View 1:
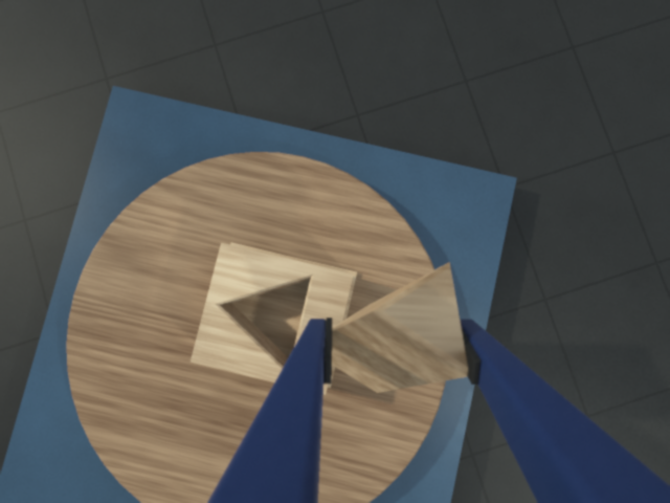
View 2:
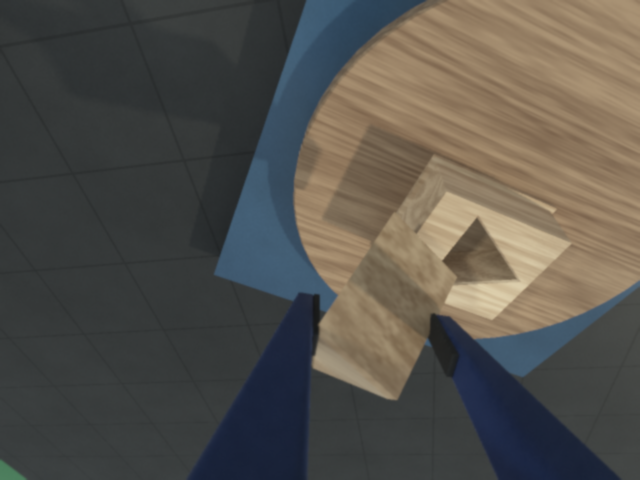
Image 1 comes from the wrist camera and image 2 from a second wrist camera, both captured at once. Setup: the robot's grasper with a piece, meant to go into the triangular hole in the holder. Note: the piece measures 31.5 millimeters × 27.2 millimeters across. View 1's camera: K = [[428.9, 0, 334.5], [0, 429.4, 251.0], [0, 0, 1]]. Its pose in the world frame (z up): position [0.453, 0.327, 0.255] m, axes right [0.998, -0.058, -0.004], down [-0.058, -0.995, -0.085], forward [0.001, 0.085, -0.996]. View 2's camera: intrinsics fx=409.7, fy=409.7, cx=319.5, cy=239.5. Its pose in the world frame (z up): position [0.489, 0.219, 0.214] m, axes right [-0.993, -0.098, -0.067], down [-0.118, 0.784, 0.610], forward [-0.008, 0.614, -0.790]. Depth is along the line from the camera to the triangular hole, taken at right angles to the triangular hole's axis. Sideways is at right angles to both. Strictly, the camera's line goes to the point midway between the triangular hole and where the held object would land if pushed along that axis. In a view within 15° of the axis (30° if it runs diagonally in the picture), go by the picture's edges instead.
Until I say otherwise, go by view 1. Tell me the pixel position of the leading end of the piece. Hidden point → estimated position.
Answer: x=348, y=347
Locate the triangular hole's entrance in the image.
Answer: x=272, y=317
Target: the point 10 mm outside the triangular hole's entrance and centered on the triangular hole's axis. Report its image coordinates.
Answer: x=268, y=319
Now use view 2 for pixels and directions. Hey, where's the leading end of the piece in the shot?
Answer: x=409, y=249
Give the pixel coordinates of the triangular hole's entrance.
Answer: x=472, y=263
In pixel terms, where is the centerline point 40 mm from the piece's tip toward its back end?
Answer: x=354, y=341
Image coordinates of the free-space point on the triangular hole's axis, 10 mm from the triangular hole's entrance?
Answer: x=478, y=281
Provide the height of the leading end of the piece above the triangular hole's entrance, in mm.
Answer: 10.7 mm
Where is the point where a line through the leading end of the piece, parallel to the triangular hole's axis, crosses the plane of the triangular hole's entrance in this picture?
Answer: x=406, y=231
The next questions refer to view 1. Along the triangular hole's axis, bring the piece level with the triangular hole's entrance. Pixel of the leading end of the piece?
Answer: x=348, y=343
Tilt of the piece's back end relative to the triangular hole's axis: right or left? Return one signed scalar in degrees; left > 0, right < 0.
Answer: -25
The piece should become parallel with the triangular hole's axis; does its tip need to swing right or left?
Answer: Right
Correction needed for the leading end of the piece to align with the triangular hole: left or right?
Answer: Left
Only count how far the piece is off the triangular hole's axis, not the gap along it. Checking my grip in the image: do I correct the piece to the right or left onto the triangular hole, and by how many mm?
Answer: Left, 28.9 mm
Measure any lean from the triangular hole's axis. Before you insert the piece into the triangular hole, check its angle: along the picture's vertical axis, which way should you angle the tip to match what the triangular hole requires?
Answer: Up
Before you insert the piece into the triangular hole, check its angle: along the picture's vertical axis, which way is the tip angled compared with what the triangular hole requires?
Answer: Down
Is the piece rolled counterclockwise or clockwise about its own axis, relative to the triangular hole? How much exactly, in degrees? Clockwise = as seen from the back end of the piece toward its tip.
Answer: Counterclockwise, 13°
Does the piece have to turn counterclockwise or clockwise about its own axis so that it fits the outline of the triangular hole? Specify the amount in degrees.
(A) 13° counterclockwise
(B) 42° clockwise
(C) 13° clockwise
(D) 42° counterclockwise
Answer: C
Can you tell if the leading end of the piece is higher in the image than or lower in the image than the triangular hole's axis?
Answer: Lower
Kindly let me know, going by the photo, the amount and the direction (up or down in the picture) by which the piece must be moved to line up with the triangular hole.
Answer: Up, 9.8 mm
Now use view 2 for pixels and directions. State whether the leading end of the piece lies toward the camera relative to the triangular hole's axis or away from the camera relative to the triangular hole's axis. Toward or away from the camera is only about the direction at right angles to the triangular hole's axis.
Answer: Toward
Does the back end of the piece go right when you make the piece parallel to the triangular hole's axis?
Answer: Yes
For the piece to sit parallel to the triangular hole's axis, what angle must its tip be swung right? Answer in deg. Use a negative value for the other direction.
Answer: -31
